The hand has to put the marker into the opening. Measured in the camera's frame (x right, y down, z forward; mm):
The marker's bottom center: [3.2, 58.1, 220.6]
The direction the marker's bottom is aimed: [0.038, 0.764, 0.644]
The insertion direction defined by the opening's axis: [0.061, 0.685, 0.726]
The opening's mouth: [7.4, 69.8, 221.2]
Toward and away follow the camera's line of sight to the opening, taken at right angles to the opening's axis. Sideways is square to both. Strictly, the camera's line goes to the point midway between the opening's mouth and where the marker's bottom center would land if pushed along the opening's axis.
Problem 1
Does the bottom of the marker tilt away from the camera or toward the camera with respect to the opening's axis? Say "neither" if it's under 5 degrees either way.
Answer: Toward

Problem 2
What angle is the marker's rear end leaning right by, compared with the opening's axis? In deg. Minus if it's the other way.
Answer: 2

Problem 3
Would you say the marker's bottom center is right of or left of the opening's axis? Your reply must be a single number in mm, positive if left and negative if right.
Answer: 3.2

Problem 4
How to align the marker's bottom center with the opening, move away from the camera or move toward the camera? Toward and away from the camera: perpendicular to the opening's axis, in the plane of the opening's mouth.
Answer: Toward
